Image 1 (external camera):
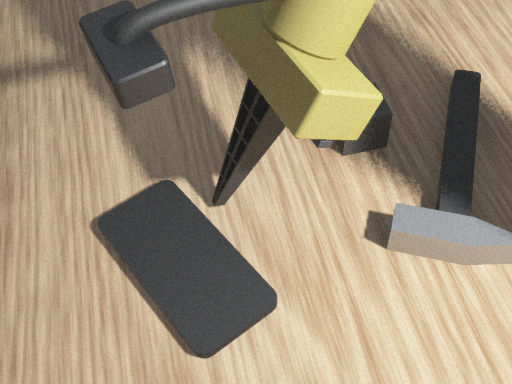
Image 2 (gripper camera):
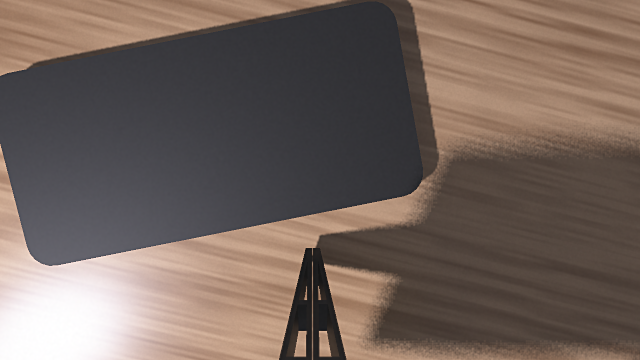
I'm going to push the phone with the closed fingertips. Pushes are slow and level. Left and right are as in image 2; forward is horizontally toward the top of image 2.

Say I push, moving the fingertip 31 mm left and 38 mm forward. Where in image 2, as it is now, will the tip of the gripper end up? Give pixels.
(231, 160)

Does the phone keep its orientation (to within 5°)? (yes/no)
yes
